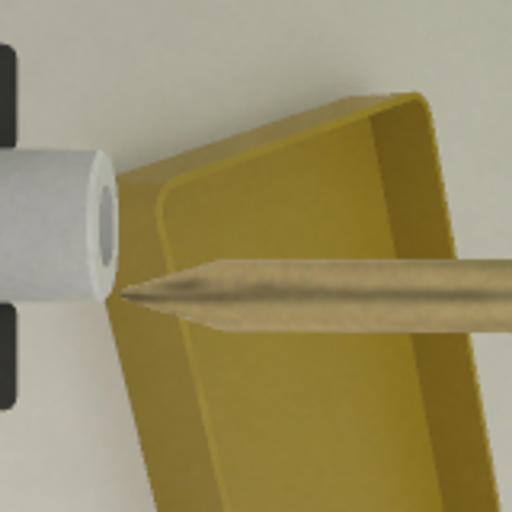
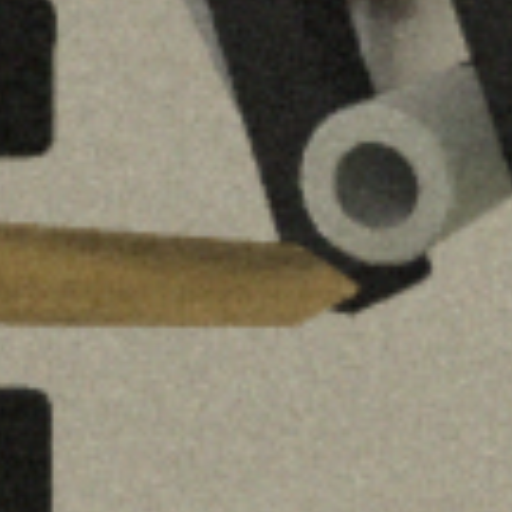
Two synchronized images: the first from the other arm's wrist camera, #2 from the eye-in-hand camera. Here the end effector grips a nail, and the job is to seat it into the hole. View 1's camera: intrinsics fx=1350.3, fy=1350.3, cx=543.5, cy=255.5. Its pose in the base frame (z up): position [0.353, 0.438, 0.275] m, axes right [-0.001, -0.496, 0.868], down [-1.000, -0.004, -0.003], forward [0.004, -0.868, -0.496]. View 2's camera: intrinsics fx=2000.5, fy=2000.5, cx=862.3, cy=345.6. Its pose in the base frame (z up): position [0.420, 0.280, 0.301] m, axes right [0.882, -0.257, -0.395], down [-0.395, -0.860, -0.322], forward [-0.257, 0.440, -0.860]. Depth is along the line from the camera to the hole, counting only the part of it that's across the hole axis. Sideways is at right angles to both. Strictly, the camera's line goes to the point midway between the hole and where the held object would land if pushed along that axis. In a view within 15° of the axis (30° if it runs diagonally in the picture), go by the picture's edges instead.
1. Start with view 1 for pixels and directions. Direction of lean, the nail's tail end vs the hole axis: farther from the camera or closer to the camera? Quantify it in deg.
Closer, 17°
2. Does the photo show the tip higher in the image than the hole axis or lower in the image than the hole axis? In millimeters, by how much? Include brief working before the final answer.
Tip at x=123, y=294, hole at x=106, y=226
Gap along the axis ≈ 0.3 mm
Pushed straight in, it lands at x=119, y=294
Its miss has a component of 68.0 px down in the image
Scale that way ≈ 12.46 px/mm
Offset = 68.0 / 12.46 = 5.5 mm
Answer: Lower, 5.5 mm
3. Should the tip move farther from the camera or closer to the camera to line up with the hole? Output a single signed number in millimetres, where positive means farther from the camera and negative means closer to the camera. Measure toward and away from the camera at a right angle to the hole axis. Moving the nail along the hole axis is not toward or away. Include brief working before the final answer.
View 1: tip at x=123, y=294, hole at x=106, y=226
View 2: tip at x=353, y=288, hole at x=375, y=186
Let g be the gap along the axis, d the offset away from view 1's camera, and s the offset downward in view 1
s ≈ 5.5 mm
In view 1 it looks 1.3 mm out along the axis: 0.99 g + 0.17 d = 1.3
In view 2 it looks 5.9 mm across the axis (down is positive): 1.0 d = 5.9
Solving: g = 0.3 mm, d = 5.9 mm
Answer: -5.9
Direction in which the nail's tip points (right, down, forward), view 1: [-0.99, 0.00, 0.15]
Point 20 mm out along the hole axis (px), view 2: x=254, y=248
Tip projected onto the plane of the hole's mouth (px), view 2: x=354, y=287
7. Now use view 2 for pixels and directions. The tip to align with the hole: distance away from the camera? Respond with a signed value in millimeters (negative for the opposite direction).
-5.7
